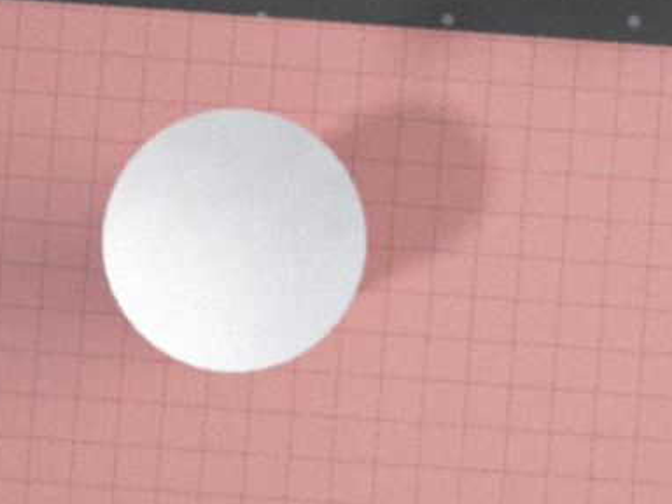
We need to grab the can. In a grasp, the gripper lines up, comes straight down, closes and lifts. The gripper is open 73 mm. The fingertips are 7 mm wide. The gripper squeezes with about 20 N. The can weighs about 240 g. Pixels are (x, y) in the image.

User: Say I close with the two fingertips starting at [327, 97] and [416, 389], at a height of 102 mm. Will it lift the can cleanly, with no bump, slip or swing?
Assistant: No.
